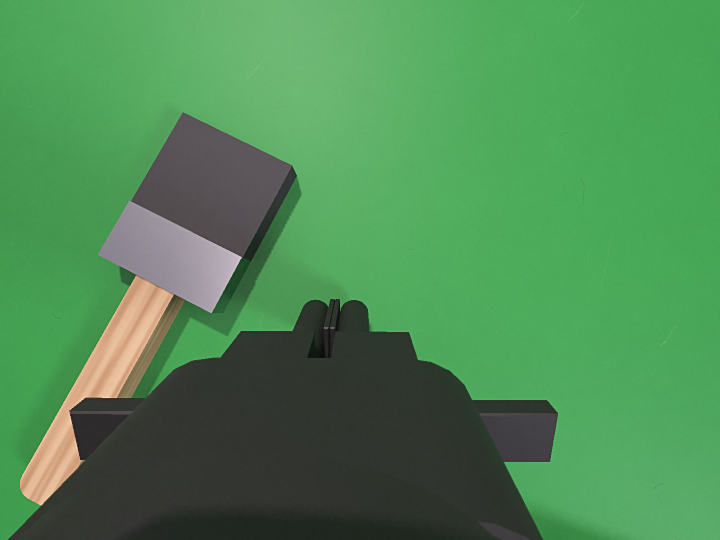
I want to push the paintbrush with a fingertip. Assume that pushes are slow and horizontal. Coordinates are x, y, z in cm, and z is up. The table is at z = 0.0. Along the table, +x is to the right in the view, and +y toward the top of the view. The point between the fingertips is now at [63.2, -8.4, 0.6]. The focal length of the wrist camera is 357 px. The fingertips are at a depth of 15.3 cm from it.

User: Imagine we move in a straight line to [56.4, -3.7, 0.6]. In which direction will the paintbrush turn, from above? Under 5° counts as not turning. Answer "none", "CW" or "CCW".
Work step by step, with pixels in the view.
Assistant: The push goes from [335, 318] to [183, 211].
In the view, it goes mostly left.
The center of mass is at [169, 272].
The push's line passes above the center of mass.
Pushing left, above the center of mass, turns it counterclockwise.
Answer: CCW

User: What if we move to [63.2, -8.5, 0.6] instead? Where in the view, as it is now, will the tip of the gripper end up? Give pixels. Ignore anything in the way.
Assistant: [335, 319]

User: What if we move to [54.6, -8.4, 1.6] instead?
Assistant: [120, 319]

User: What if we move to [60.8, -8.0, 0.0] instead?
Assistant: [283, 307]
